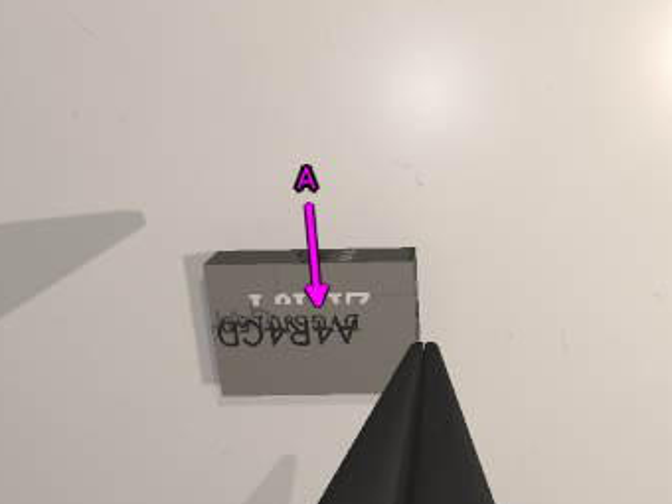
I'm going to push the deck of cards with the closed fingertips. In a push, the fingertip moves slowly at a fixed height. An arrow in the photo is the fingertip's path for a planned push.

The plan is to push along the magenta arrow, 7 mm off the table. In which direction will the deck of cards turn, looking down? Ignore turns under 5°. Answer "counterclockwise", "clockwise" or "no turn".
no turn
